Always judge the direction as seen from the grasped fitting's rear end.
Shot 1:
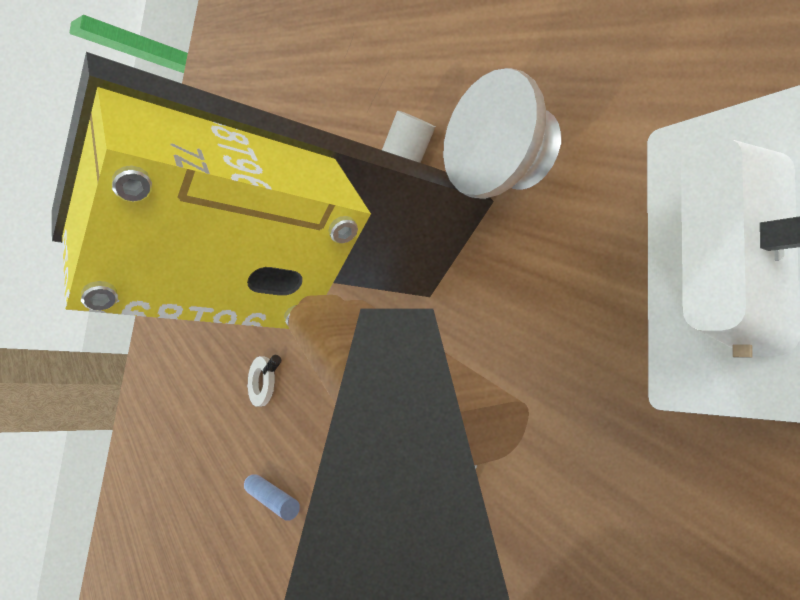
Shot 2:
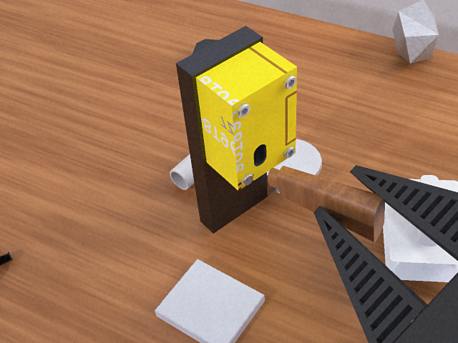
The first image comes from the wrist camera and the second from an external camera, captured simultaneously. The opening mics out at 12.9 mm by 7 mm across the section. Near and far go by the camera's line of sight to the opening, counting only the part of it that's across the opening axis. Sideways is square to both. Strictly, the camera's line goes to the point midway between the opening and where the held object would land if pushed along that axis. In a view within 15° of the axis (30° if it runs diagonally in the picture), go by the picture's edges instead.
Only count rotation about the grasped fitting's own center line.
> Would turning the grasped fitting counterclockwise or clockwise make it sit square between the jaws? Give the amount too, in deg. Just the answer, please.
23° counterclockwise

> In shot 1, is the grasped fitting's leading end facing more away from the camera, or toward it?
away
